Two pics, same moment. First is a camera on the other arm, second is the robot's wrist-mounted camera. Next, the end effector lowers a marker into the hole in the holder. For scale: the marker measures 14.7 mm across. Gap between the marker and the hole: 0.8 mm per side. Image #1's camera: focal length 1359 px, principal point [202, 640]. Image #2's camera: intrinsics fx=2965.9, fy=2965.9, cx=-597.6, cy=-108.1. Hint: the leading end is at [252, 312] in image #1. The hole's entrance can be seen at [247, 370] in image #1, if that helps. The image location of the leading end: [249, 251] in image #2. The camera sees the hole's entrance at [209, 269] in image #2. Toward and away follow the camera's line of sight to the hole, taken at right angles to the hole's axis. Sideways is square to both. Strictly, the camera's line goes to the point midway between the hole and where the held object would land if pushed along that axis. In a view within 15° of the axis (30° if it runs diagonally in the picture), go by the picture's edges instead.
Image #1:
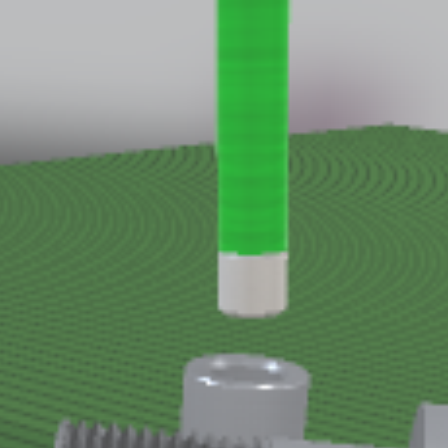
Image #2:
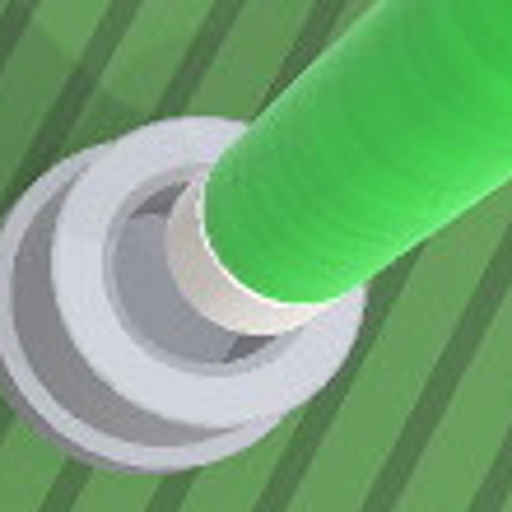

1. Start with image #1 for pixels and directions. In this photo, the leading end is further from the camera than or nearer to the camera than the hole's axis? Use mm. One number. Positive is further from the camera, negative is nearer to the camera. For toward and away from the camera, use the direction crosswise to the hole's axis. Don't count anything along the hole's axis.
0.5
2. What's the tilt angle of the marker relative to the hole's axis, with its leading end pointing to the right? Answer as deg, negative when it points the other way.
5
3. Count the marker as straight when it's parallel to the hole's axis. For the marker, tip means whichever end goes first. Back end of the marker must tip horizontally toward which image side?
Right
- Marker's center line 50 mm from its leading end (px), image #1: [252, 59]
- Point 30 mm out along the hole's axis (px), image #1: [258, 229]
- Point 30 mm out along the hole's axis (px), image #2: [297, 218]
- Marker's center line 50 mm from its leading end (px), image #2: [444, 88]
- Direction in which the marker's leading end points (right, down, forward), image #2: [0.00, 0.34, 0.94]
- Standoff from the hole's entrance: 12.6 mm
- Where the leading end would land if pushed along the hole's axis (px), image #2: [215, 271]
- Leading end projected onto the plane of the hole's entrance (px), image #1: [248, 369]
